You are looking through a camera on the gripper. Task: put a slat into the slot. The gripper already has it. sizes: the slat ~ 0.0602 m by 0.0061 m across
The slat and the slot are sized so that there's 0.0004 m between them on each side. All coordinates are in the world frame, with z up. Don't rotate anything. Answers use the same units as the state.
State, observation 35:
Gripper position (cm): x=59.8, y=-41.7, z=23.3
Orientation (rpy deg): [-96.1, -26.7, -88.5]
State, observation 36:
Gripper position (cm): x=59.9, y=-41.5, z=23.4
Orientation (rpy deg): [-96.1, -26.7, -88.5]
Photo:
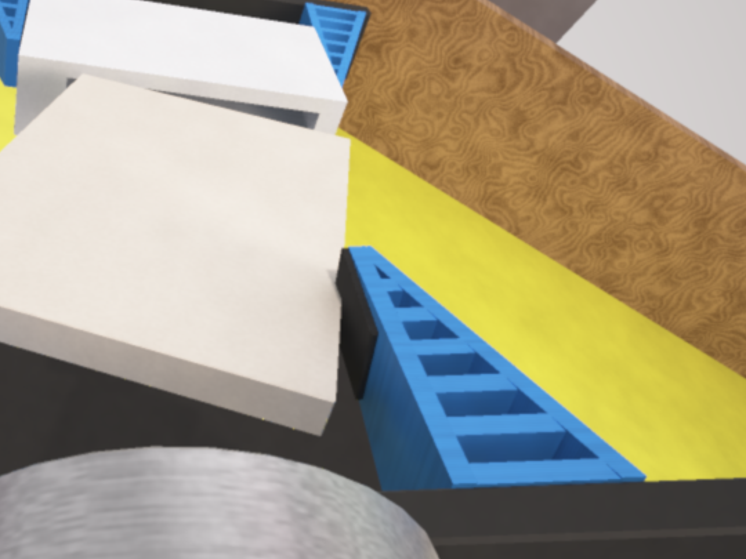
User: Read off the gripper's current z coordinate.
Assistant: 23.4 cm
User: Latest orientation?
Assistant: [-96.1, -26.7, -88.5]
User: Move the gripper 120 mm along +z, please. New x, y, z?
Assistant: x=59.9, y=-41.5, z=35.4
